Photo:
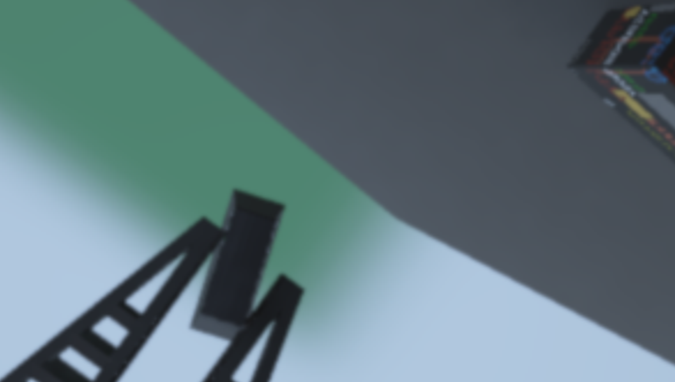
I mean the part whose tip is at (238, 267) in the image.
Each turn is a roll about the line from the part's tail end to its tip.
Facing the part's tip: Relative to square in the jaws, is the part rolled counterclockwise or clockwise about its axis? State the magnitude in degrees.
Counterclockwise, 18 degrees
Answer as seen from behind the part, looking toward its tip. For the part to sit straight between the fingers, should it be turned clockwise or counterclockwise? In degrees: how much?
Counterclockwise, 18 degrees
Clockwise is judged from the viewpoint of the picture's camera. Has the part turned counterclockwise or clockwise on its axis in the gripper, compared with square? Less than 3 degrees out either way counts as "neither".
Counterclockwise
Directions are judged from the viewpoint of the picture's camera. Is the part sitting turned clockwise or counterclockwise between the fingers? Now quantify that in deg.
Counterclockwise, 18 degrees
